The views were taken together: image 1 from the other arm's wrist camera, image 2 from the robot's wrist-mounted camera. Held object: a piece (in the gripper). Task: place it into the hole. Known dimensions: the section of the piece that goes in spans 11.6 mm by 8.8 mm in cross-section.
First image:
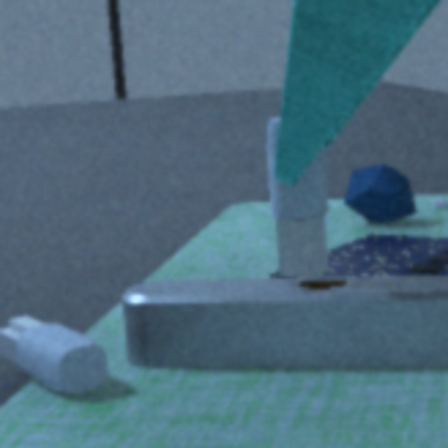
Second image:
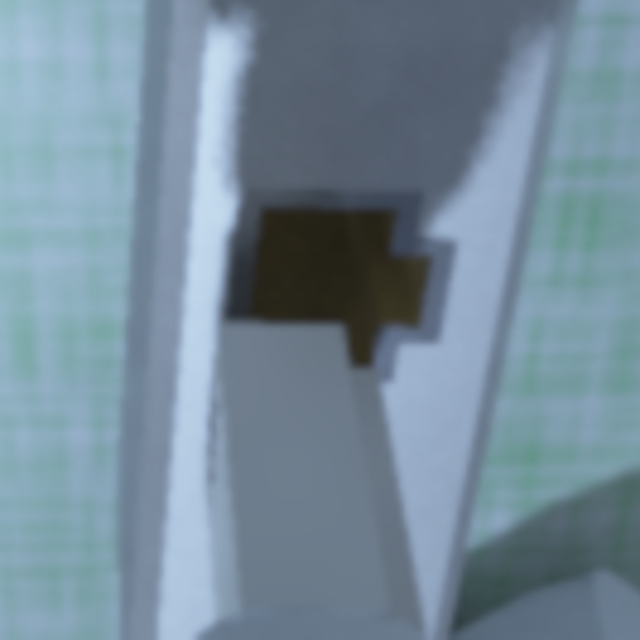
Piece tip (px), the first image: (304, 272)
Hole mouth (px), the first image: (322, 283)
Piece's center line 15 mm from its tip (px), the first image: (300, 214)
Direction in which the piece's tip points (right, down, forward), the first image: [0.06, 0.98, 0.17]
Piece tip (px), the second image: (270, 395)
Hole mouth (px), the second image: (318, 289)
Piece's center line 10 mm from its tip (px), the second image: (292, 585)
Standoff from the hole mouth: 2.5 mm
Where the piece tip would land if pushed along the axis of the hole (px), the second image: (265, 353)
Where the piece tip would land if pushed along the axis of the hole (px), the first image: (304, 281)
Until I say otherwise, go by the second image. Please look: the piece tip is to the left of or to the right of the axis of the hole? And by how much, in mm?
3.3 mm left
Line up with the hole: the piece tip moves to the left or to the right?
Right
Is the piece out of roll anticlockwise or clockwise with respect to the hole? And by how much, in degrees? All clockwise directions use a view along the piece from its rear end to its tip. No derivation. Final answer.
1° anticlockwise
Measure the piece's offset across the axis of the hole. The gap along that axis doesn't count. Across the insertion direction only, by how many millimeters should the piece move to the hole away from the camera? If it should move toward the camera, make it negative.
-4.6 mm
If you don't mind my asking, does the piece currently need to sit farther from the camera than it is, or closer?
closer
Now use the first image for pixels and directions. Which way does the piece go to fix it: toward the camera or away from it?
Toward the camera, 3.3 mm.
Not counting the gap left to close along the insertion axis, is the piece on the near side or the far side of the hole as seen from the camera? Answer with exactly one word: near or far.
far
